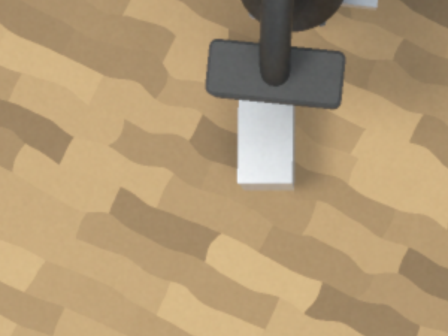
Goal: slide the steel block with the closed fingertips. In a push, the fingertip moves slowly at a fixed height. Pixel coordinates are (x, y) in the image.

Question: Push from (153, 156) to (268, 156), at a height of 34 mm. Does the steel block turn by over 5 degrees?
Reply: Yes
